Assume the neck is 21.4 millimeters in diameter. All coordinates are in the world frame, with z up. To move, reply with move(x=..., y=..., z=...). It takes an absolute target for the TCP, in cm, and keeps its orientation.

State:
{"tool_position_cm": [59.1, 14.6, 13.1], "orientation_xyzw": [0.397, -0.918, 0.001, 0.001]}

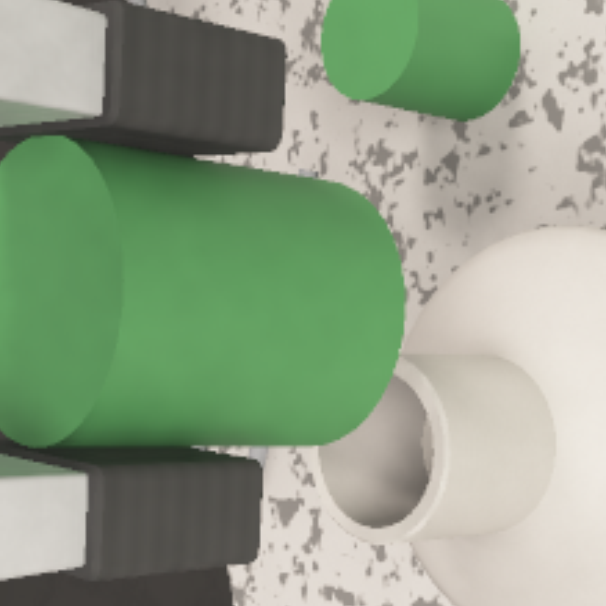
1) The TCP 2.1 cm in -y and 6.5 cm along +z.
move(x=59.1, y=12.5, z=19.6)
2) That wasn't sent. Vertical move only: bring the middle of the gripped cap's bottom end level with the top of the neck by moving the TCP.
move(x=59.1, y=14.6, z=11.5)
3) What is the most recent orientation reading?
[0.397, -0.918, 0.001, 0.001]
